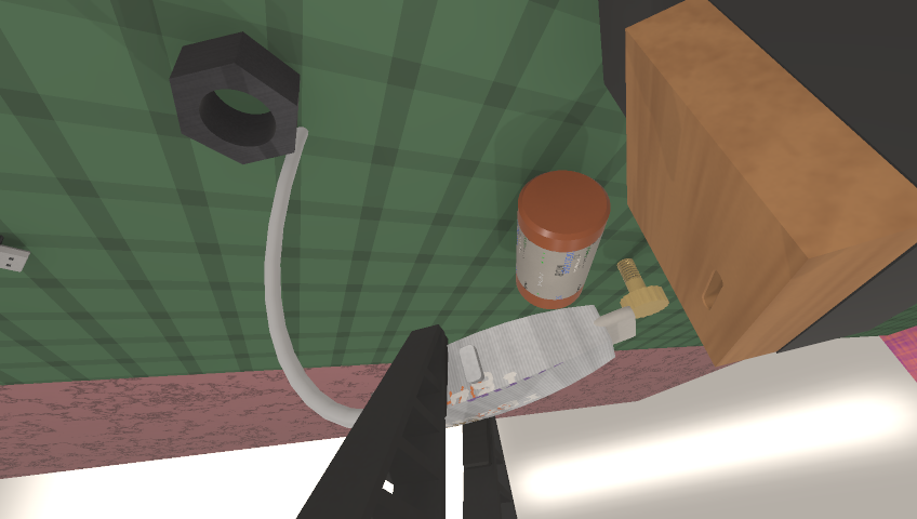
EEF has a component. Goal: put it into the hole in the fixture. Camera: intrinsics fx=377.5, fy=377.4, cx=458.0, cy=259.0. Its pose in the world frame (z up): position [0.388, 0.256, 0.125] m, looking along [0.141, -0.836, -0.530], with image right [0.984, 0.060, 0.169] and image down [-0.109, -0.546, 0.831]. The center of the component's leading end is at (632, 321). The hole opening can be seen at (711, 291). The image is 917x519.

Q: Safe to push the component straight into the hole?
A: No. Tilt the component's back end 5 degrees up in the image, pivoting on its tip. Shift the component 1.4 mm up in the image and 1.1 mm towards the camera. Then guide it straight in.
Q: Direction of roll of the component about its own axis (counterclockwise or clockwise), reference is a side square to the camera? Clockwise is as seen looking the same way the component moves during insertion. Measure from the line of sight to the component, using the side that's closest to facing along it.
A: counterclockwise
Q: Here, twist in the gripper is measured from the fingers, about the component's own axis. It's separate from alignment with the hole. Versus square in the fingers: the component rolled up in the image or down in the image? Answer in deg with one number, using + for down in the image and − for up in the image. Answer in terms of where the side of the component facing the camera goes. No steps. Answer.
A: 17
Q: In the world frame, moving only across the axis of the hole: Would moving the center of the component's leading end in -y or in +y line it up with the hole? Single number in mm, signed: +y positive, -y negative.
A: 1.4
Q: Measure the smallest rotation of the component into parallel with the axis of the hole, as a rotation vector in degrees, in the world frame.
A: [2, -4, -1]
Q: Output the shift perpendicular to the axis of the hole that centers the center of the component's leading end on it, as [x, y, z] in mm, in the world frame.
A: [-0.6, 1.4, -1.0]
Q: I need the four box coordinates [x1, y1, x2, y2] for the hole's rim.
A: [701, 268, 723, 310]
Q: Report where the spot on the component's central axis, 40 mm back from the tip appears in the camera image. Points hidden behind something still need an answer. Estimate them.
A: (466, 385)
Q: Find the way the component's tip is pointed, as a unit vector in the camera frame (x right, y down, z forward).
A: [0.89, -0.41, -0.20]
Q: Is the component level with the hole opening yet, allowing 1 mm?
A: no
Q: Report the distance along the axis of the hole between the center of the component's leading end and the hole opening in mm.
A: 16.0 mm
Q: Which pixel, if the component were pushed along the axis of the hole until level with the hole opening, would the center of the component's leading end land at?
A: (712, 298)
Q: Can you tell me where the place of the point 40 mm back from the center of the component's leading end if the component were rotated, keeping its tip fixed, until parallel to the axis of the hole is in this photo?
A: (462, 370)
